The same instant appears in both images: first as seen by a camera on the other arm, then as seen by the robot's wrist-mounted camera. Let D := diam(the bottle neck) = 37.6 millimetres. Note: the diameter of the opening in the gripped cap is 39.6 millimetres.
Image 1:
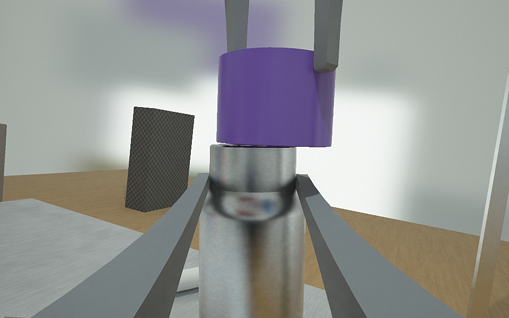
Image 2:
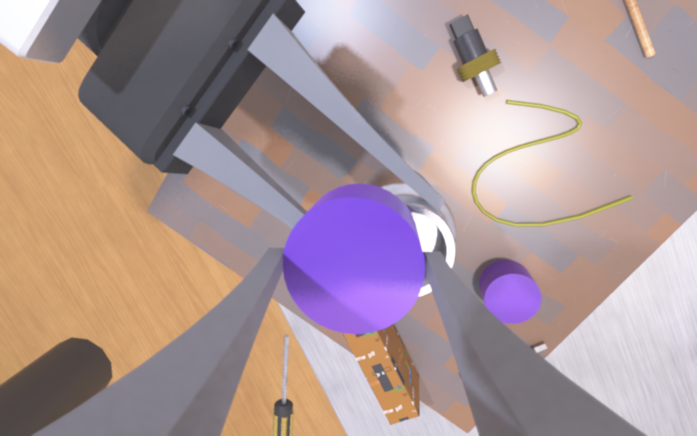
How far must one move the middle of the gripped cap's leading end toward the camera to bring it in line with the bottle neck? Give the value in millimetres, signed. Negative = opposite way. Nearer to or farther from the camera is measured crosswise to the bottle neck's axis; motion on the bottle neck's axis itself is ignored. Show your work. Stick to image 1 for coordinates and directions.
Image 1: leading end at (273, 144), bottle neck at (253, 144)
Image 2: leading end at (359, 241), bottle neck at (405, 252)
Let g be the gap along the axis, d the offset away from image 1's camera, and s the offset to the right in image 1
s ≈ 8.2 mm
In image 1 it looks 0.3 mm out along the axis: 1.0 g + 0.02 d = 0.3
In image 2 it looks -7.1 mm out along the axis: 0.28 g + 0.77 d + 0.58 s = -7.1
Solving: g = 0.6 mm, d = -15.6 mm
=> -15.6
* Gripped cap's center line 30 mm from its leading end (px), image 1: (276, 65)
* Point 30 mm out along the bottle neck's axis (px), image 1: (254, 74)
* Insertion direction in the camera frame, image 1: [-0.01, 1.00, 0.07]
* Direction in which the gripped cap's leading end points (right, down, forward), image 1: [-0.04, 1.00, 0.08]
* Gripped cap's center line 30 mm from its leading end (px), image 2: (353, 267)
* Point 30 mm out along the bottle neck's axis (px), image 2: (411, 279)
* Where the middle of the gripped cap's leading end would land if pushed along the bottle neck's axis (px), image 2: (359, 241)
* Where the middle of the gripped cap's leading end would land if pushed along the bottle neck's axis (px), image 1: (273, 145)
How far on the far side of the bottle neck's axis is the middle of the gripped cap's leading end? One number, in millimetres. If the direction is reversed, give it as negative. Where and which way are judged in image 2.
-4.5
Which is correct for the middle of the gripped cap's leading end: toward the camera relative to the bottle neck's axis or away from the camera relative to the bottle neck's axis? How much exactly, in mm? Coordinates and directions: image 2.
Toward, 4.5 mm
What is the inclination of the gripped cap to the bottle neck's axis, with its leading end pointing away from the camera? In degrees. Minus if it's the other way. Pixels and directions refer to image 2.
-1
